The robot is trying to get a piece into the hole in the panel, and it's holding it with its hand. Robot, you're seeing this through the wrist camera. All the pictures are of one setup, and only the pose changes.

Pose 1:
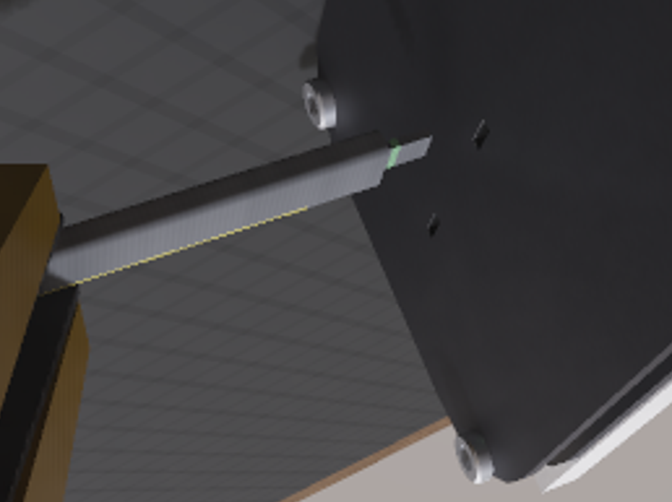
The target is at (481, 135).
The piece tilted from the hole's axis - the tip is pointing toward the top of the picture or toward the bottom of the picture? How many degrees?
Up, 2 degrees
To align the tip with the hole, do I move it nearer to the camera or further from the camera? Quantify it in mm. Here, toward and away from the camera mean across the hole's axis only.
Nearer, 9 mm
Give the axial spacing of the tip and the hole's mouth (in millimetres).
2 mm

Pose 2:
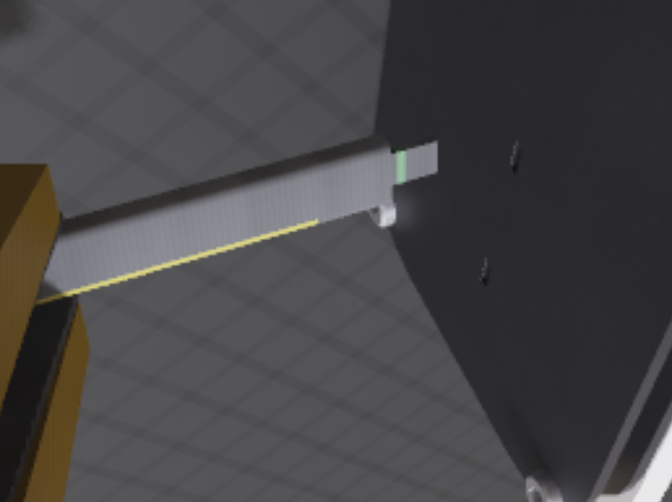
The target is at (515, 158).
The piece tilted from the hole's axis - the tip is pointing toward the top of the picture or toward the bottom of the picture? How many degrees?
0 degrees
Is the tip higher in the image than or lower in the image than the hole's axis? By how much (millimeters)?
Higher, 3 mm
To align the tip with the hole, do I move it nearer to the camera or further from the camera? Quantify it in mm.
Further, 6 mm
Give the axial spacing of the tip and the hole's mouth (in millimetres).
11 mm

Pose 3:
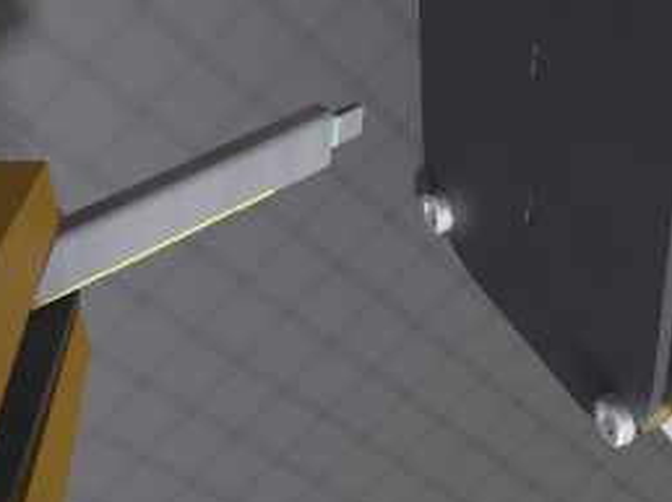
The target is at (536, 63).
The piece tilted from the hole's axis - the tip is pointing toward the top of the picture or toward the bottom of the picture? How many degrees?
Up, 8 degrees
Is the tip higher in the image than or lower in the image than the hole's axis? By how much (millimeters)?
Lower, 1 mm
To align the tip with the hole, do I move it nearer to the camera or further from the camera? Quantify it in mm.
Further, 1 mm
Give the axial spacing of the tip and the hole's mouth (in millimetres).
22 mm
